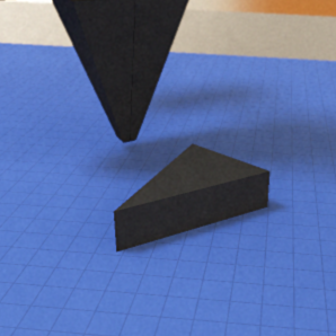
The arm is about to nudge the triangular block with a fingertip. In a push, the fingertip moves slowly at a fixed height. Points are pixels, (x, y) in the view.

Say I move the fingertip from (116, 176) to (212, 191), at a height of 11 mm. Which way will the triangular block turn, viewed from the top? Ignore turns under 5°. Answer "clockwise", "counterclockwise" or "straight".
counterclockwise
